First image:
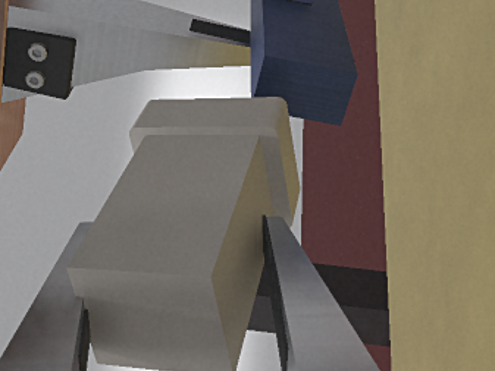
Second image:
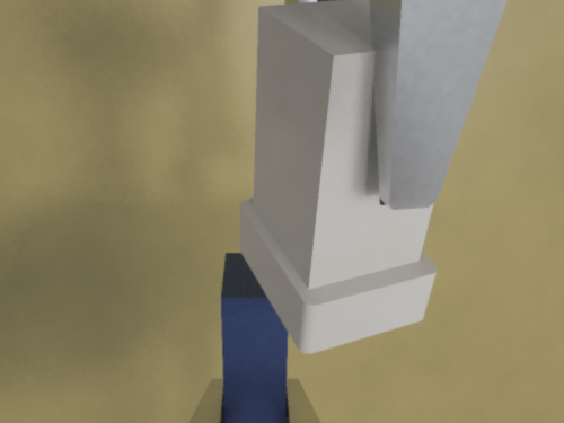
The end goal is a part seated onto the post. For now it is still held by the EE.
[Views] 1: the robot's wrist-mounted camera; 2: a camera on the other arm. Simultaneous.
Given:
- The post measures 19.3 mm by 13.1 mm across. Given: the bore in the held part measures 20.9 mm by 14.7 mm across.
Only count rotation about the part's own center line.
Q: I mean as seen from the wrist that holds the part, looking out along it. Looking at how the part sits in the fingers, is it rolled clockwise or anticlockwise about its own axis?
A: Anticlockwise
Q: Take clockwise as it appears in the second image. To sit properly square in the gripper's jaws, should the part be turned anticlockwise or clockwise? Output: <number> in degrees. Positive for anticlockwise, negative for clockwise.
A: -11
